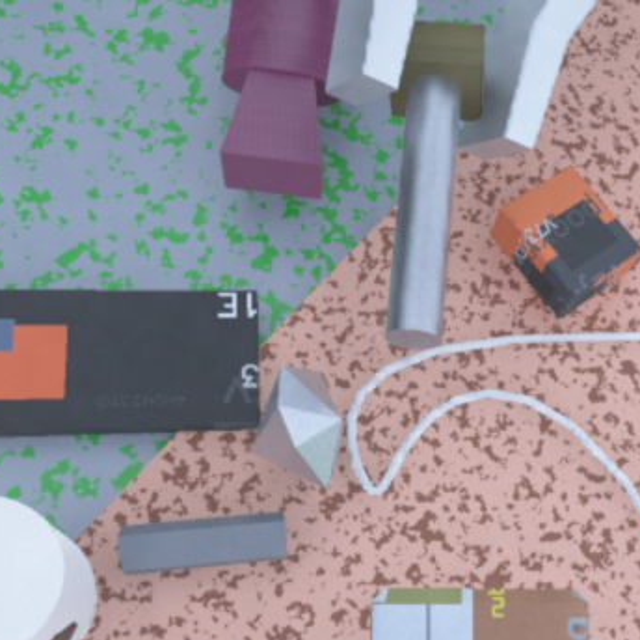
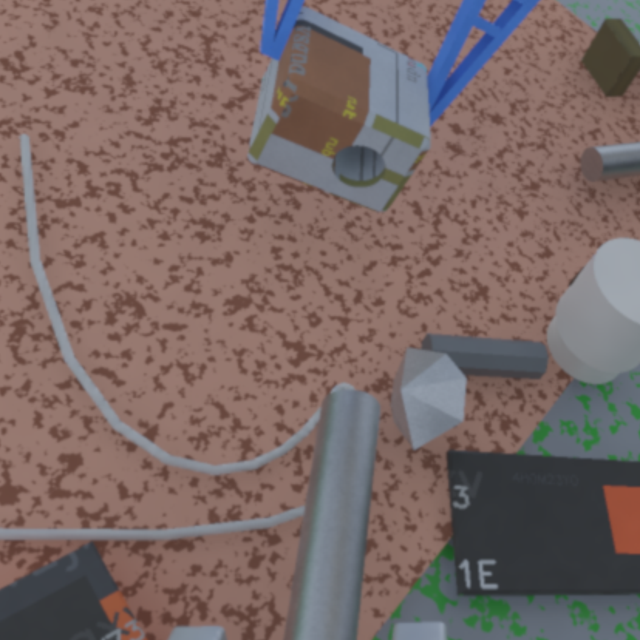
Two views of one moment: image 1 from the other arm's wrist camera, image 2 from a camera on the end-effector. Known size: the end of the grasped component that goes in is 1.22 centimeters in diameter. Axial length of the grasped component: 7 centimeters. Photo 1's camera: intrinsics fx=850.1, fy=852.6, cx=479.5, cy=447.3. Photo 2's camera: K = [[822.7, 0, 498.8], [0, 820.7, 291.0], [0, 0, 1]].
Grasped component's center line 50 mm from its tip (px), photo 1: [431, 130]
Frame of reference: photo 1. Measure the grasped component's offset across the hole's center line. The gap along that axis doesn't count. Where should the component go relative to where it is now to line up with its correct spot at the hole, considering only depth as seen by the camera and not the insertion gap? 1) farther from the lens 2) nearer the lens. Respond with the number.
2
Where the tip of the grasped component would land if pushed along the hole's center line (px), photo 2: [358, 235]
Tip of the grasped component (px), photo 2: [351, 406]
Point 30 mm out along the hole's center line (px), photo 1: [452, 424]
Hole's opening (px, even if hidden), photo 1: [450, 589]
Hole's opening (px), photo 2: [358, 167]
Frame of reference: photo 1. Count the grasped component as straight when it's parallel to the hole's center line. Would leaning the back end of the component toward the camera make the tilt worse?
No
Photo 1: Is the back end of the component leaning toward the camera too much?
No
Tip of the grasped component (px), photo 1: [413, 339]
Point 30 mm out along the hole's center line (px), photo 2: [355, 256]
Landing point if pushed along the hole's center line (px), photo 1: [408, 592]
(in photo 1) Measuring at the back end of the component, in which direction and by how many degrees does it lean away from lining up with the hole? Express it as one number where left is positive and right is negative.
-4°
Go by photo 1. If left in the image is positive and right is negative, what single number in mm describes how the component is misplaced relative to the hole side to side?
+7.9 mm
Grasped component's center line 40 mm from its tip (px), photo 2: [326, 596]
